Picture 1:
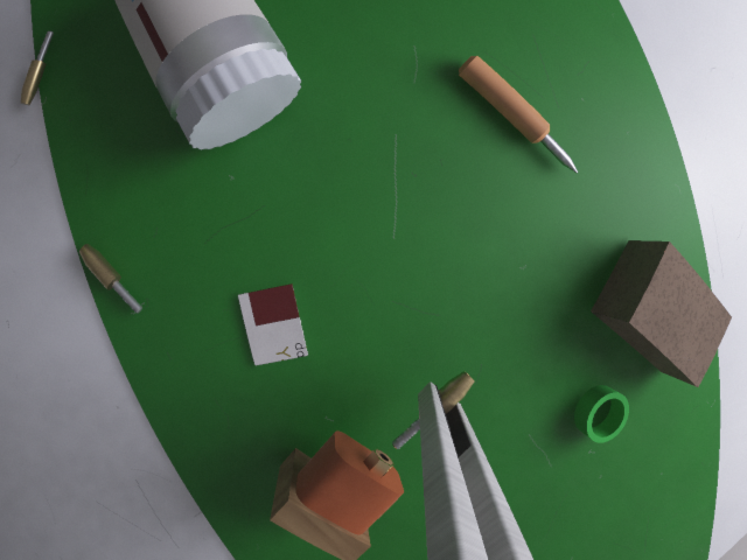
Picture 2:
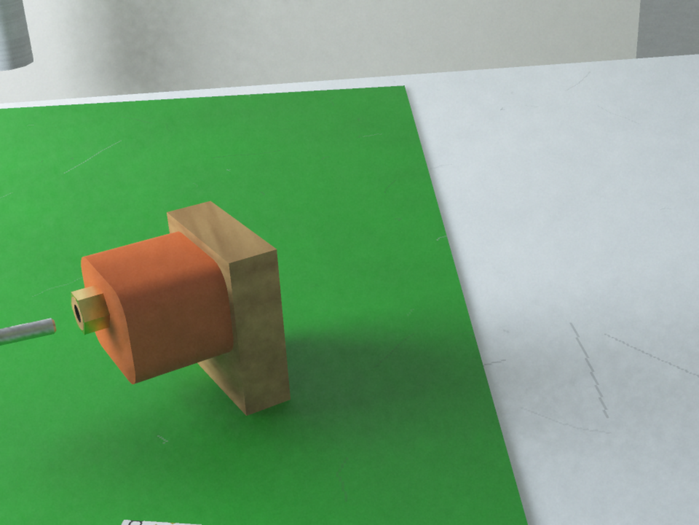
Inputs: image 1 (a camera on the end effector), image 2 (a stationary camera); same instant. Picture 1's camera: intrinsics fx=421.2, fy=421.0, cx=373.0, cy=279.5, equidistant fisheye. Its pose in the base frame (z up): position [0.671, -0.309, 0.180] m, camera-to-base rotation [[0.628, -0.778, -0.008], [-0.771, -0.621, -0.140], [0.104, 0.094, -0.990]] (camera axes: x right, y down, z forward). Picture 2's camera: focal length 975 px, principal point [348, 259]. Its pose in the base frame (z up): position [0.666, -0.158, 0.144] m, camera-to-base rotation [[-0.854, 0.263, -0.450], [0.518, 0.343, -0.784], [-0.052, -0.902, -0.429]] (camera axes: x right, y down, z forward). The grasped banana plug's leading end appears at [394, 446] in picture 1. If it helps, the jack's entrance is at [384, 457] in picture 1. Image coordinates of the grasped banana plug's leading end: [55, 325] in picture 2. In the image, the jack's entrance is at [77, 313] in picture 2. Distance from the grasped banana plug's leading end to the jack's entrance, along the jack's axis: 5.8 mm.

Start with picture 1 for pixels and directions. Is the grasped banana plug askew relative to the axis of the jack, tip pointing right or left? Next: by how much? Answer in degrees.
6 deg left
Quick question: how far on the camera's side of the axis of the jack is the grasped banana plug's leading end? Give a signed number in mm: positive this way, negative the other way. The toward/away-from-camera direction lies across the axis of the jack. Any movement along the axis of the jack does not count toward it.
-2.1
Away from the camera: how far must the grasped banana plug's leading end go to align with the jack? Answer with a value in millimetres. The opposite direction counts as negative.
-2.1
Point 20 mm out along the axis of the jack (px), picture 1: [416, 421]
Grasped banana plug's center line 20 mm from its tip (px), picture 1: [430, 413]
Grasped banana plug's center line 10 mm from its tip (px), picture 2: [13, 334]
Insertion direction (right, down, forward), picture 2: [0.85, -0.26, 0.45]
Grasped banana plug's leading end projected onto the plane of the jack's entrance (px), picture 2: [77, 318]
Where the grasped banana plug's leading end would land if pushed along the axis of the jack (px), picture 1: [385, 456]
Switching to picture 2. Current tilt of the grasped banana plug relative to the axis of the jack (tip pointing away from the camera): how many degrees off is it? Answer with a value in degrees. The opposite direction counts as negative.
-4
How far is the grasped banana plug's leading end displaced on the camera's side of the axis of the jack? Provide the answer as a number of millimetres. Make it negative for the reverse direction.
-1.7
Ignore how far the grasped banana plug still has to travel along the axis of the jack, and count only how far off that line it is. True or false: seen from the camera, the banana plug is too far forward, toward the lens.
False
